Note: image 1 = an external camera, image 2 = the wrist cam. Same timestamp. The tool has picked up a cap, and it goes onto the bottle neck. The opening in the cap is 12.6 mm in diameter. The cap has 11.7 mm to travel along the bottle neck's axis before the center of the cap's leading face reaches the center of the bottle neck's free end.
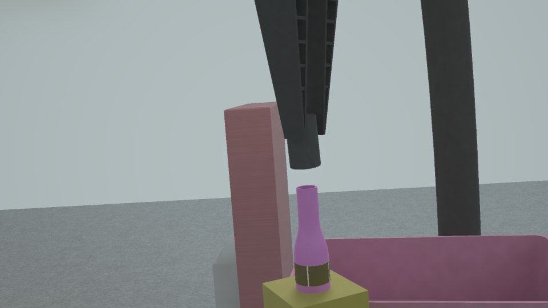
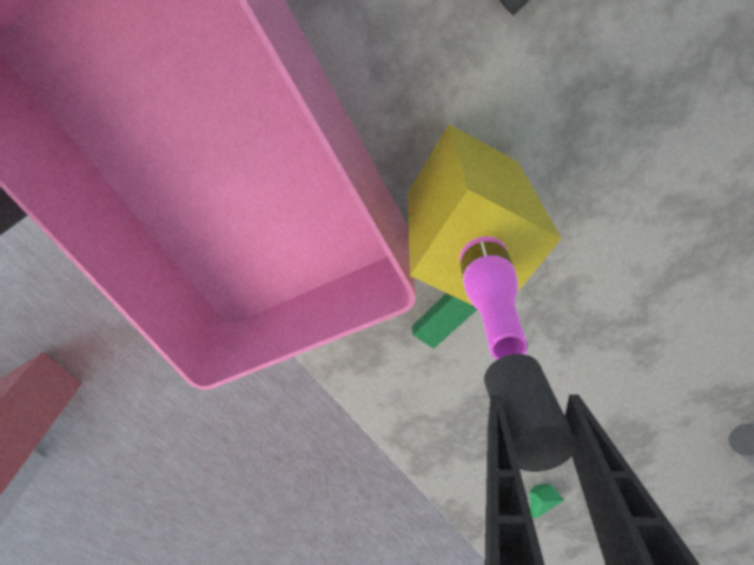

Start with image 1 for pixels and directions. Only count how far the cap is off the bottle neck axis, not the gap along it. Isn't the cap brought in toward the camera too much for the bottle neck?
No

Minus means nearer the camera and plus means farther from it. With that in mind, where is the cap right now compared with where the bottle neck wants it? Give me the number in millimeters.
+1.0 mm

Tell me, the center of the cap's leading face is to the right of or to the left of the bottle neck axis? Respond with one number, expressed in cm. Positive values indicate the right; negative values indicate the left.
0.01

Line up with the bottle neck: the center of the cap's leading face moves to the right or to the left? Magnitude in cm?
0.01 cm left

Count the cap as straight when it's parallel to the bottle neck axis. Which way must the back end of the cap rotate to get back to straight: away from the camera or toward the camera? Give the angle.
Away from the camera, 5°
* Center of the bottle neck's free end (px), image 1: [306, 187]
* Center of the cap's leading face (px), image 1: [305, 165]
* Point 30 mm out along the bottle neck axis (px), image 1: [303, 133]
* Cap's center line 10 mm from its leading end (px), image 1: [303, 148]
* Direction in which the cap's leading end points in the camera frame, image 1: [0.12, 0.97, 0.20]
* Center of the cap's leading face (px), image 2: [512, 375]
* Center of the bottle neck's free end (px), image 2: [508, 348]
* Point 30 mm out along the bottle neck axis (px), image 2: [528, 421]
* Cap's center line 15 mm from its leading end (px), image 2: [527, 412]
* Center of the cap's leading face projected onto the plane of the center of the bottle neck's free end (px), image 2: [505, 349]
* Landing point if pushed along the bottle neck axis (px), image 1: [306, 186]
